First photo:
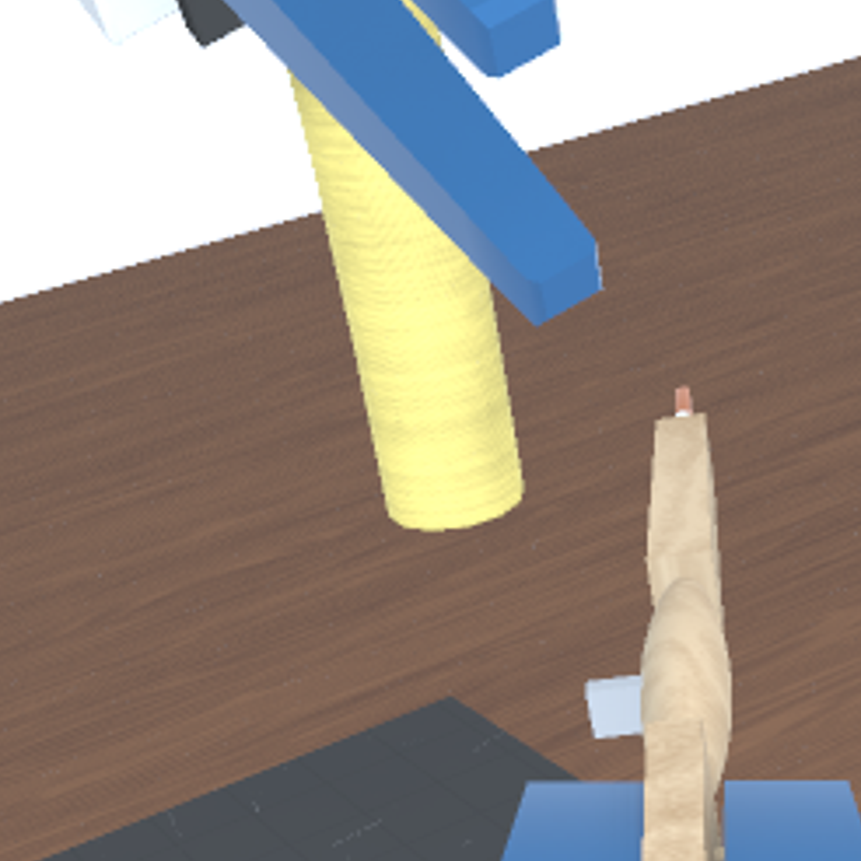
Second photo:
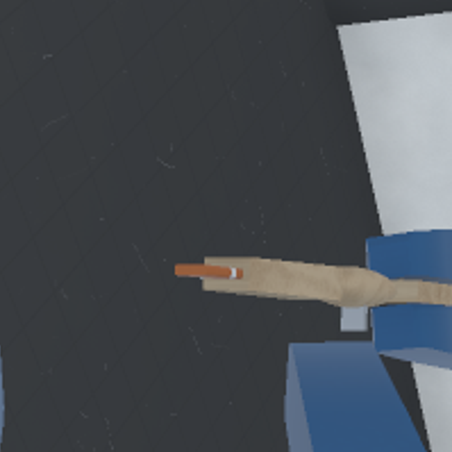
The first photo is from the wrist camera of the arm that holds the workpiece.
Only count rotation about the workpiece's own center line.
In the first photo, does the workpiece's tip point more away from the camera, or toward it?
Away

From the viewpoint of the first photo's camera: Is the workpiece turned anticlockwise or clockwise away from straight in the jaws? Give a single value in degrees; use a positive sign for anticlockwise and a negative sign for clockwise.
8
